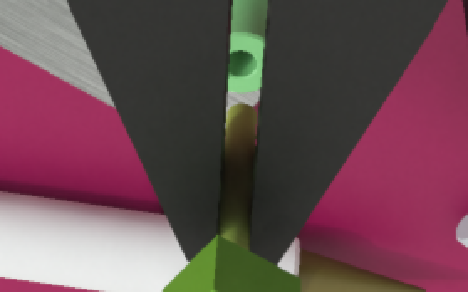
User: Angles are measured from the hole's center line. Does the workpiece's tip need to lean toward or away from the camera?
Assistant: It needs to lean toward the camera.

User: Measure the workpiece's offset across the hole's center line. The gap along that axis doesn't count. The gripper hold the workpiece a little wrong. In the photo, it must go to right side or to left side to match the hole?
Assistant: Left side

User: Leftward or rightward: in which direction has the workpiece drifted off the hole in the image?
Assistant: Rightward

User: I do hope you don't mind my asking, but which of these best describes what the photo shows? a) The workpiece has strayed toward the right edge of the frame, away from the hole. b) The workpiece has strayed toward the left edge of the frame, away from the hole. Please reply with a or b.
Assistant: a
